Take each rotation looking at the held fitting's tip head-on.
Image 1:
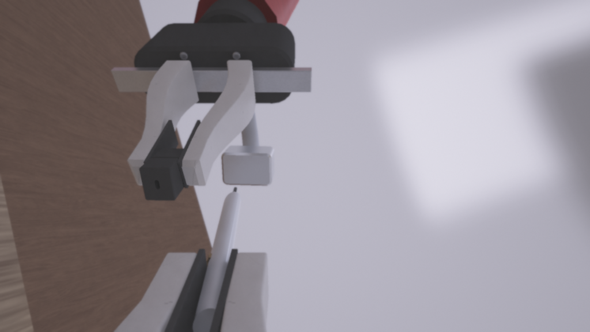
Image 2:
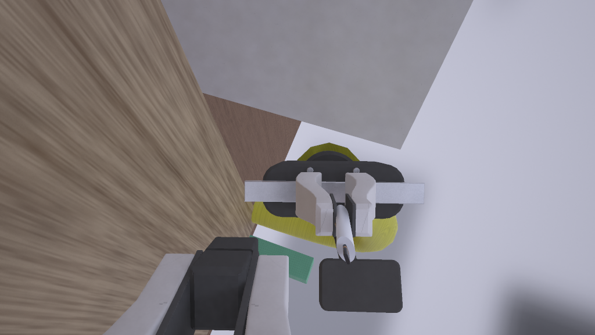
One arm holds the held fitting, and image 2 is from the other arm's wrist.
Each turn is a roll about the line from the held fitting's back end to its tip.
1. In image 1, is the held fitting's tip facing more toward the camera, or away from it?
Away
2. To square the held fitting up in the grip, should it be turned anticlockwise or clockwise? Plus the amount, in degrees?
Clockwise, 21°
